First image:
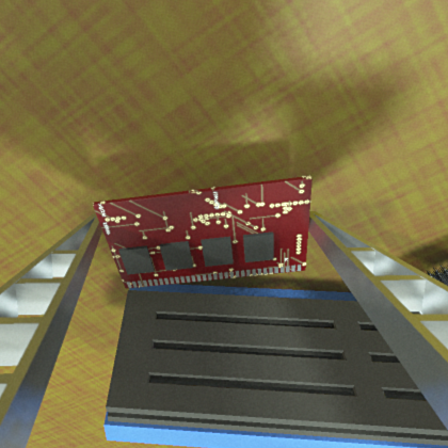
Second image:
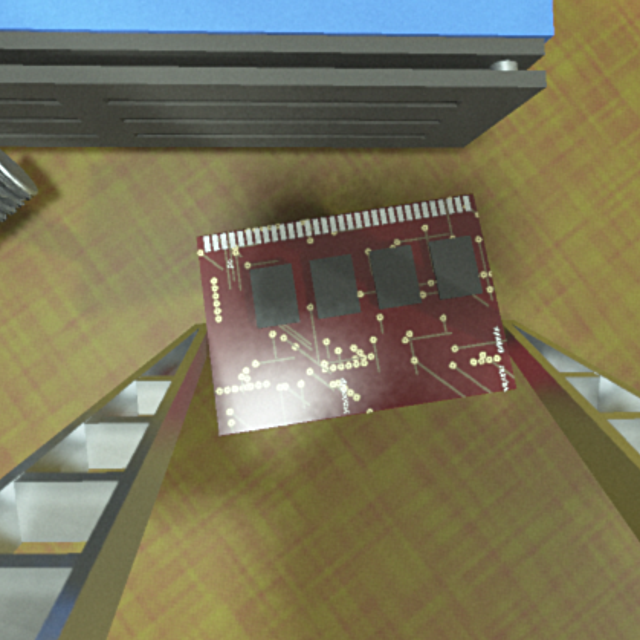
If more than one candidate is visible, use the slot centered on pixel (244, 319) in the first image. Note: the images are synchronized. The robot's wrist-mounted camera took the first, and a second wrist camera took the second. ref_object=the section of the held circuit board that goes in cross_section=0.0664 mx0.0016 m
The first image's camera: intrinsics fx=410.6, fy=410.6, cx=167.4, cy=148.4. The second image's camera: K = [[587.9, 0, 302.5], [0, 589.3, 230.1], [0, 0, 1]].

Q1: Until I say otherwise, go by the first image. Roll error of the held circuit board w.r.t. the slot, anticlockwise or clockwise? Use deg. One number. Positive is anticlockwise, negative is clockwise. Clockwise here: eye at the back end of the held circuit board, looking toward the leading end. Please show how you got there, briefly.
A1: Across its leading end, its midline runs from (128, 286) to (301, 269)
Matched to the slot, that would run from (129, 281) to (302, 274)
So it's rolled about 4° anticlockwise
Answer: 4
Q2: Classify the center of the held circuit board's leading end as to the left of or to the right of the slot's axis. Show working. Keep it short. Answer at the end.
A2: Leading end at (213, 278), slot at (244, 319)
Gap along the axis ≈ 18.4 mm
Pushed straight in, it lands at (211, 310)
Its miss has a component of 33.3 px to the left
Scale that way ≈ 2.63 px/mm
Offset = 33.3 / 2.63 = 12.7 mm
Answer: left
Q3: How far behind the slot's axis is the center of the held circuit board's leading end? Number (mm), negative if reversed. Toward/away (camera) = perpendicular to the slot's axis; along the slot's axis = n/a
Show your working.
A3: The first image: leading end at (213, 278), slot at (244, 319)
The second image: leading end at (334, 215), slot at (282, 135)
Let g be the gap along the axis, d the offset away from the first image's camera, and s the offset to the right in the first image
s ≈ -12.7 mm
In the first image it looks 11.9 mm out along the axis: 0.6 g + 0.8 d + 0.05 s = 11.9
In the second image it looks 18.7 mm out along the axis: 0.97 g + 0.25 d - 0.04 s = 18.7
Solving: g = 18.2 mm, d = 2.0 mm
Answer: 2.0
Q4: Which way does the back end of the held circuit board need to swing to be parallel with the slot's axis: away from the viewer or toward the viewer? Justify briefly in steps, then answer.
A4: If it were straight, the held circuit board would be seen about 41° from end-on
It's seen about 34° from end-on
Its back end leans 41 - 34 = 7° toward the viewer, so its leading end points away from the viewer
Answer: away
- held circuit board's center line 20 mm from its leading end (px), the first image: (207, 243)
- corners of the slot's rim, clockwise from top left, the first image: (158, 312), (332, 321), (333, 327), (157, 318)
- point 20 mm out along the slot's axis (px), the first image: (248, 284)
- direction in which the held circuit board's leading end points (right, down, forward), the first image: [0.16, 0.78, 0.61]
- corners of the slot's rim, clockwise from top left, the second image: (137, 133), (424, 134), (421, 137), (139, 136)
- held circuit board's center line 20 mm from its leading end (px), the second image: (349, 298)
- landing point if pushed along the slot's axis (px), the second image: (333, 139)
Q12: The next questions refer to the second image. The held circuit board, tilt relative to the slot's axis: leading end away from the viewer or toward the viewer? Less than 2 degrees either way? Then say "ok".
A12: away
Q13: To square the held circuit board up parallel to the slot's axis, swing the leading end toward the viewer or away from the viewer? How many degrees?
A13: 7 degrees toward
